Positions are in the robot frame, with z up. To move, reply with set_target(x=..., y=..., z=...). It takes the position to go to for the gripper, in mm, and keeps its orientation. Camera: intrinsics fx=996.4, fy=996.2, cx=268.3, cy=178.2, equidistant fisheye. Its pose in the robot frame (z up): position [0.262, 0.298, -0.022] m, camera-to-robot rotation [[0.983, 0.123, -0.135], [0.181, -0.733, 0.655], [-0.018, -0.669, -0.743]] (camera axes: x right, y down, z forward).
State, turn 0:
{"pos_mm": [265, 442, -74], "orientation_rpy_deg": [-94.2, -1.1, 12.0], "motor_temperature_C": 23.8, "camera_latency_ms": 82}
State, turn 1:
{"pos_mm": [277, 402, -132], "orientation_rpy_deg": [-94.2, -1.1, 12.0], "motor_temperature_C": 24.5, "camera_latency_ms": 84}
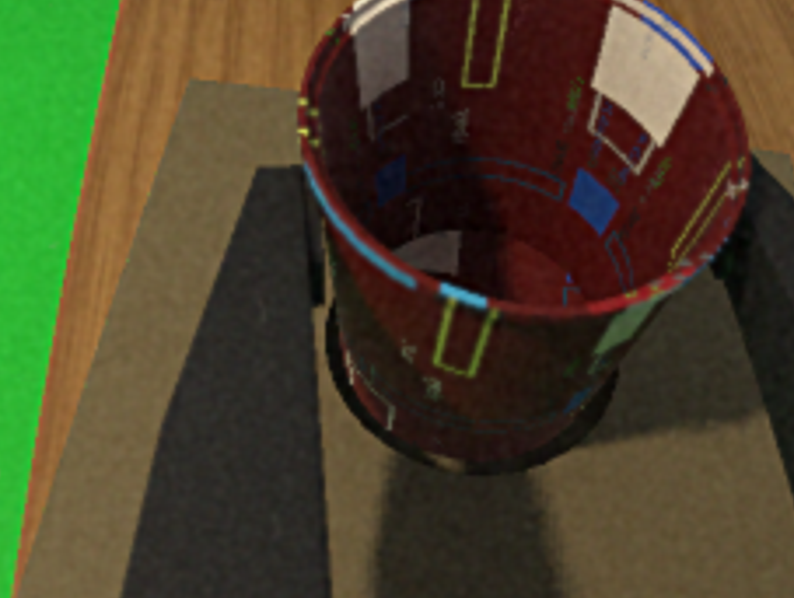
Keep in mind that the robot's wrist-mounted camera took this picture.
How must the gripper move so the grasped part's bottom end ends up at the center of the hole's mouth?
set_target(x=278, y=405, z=-137)
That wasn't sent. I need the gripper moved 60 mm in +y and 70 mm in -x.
set_target(x=207, y=462, z=-132)
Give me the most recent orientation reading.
[-94.2, -1.1, 12.0]
